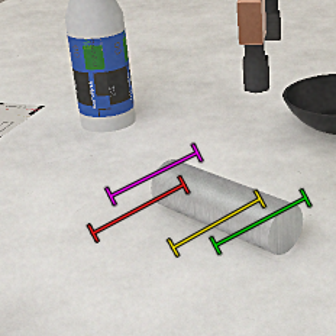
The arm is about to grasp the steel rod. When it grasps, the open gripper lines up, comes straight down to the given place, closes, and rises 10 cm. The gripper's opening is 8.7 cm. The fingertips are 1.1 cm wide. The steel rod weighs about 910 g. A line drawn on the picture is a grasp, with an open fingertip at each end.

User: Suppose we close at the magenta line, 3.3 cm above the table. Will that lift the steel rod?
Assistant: No
